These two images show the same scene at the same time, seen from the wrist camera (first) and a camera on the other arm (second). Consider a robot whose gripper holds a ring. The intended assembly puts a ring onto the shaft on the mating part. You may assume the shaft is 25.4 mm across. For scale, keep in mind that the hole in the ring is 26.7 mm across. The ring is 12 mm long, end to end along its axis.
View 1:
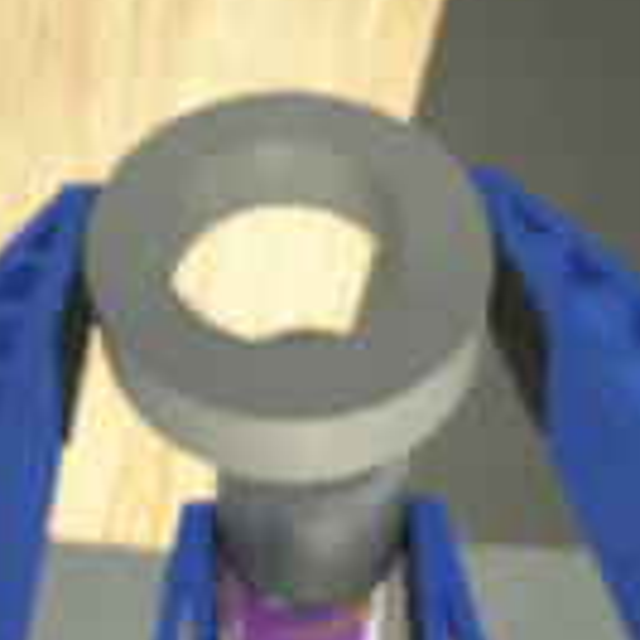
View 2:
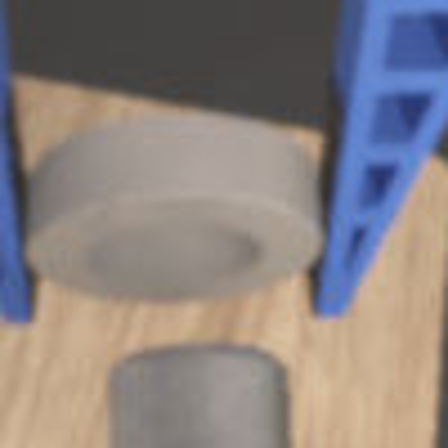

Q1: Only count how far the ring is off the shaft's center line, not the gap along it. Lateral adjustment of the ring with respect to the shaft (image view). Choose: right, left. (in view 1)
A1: Right
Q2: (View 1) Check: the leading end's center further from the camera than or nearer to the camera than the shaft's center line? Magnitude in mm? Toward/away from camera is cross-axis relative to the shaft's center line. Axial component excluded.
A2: Further, 4.7 mm
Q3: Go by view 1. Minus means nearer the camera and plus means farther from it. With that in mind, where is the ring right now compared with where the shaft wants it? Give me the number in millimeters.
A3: +4.7 mm
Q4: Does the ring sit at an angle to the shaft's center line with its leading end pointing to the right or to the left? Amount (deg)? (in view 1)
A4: Right, 1°
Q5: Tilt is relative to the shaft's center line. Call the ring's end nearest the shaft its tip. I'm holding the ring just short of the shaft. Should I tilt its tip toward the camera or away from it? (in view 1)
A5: Away from the camera.
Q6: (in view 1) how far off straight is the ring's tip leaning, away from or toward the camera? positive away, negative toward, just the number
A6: -3°
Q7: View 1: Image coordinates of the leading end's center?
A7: [286, 298]
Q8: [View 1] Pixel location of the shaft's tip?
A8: [311, 410]
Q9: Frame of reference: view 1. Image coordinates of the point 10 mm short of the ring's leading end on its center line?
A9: [285, 243]
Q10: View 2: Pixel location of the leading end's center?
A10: [174, 257]
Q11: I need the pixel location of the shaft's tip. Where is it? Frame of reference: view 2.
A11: [197, 360]
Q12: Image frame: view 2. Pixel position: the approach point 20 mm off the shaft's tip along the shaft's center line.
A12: [193, 226]
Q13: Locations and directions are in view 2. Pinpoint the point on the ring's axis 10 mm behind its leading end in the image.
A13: [171, 196]
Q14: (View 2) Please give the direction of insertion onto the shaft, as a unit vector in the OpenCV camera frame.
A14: [0.01, 0.97, -0.24]
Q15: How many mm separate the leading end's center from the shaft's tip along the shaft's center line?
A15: 16.9 mm
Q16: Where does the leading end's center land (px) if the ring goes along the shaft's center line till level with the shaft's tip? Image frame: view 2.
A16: [176, 368]
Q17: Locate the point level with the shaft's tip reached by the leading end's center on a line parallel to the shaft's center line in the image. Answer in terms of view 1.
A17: [285, 372]
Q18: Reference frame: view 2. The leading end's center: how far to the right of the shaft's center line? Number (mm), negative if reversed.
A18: -3.0
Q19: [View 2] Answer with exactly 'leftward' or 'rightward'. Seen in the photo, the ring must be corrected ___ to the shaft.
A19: rightward
